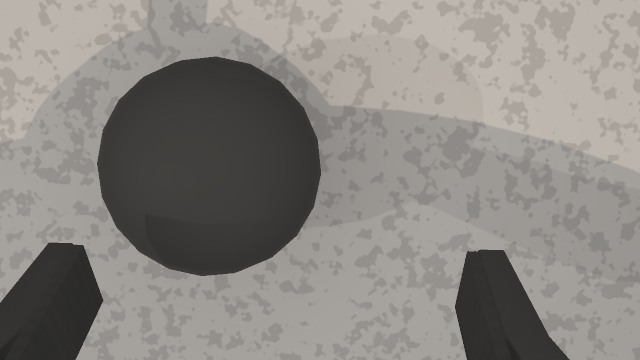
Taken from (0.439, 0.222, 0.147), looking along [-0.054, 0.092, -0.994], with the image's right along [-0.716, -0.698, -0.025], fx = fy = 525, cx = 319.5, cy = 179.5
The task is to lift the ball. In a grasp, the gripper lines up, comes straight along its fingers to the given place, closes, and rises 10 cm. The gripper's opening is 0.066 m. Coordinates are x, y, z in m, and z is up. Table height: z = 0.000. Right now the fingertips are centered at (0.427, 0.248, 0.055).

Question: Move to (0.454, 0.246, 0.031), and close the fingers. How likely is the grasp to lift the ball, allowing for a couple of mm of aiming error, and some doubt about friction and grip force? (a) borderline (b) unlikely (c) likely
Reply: c
